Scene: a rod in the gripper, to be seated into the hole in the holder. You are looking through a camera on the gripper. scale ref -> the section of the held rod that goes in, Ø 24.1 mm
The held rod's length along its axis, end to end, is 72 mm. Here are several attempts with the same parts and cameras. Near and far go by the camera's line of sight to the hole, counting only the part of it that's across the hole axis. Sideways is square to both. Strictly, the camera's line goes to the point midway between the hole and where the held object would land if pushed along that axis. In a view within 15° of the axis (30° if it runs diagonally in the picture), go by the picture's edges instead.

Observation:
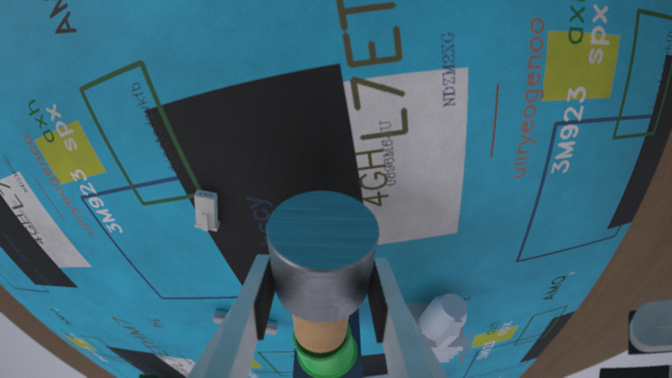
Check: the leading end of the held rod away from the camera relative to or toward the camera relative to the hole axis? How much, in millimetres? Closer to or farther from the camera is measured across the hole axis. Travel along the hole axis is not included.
Away, 0.2 mm
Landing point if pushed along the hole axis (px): [321, 334]
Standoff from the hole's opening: 3.0 mm

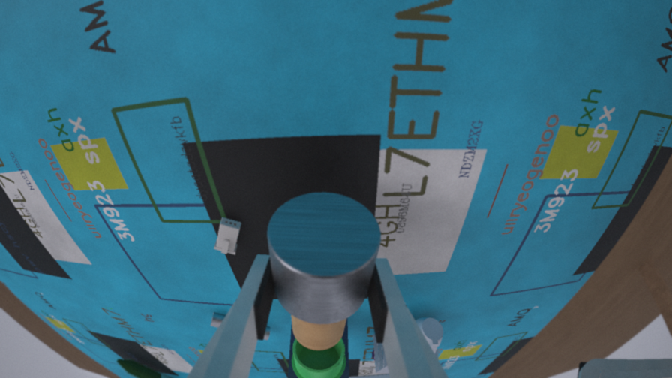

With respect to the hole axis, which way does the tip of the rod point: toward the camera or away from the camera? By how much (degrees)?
Away, 0.1 deg

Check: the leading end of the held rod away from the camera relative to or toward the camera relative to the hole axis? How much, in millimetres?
Away, 0.3 mm
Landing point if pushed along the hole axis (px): [318, 347]
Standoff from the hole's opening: 26.5 mm

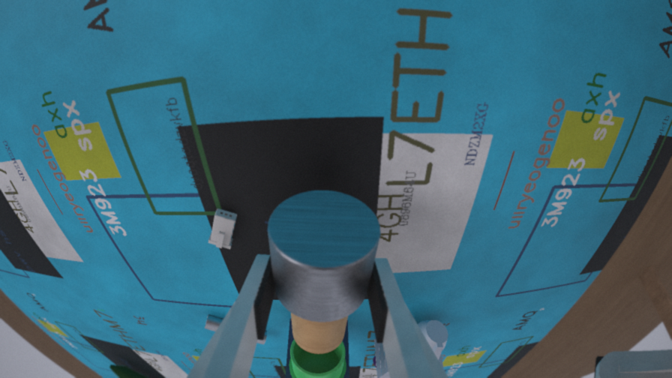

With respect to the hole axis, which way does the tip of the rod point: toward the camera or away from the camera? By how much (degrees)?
Toward, 1.0 deg

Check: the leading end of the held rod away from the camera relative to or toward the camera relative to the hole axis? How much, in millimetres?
Away, 2.1 mm
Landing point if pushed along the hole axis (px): [318, 347]
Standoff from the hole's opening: 18.3 mm

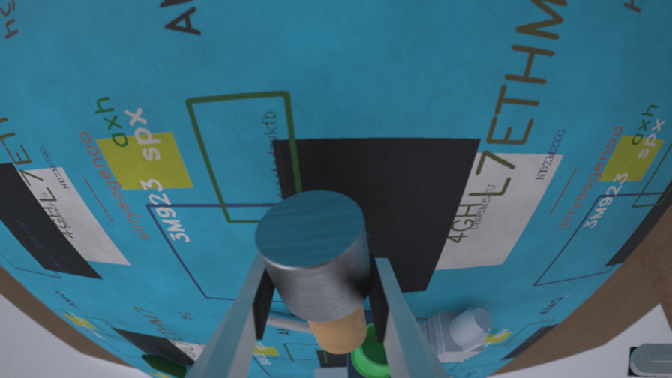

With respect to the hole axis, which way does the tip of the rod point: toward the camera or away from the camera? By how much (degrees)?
Toward, 2.1 deg

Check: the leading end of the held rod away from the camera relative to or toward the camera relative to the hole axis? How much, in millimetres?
Toward, 12.2 mm
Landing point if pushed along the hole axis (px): [338, 349]
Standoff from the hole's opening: 26.1 mm
